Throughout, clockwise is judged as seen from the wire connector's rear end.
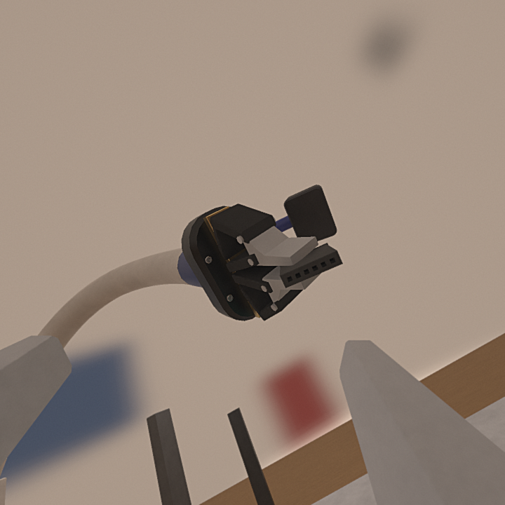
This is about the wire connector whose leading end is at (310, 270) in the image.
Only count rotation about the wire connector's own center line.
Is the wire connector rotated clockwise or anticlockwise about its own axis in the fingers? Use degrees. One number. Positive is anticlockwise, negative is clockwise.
-2
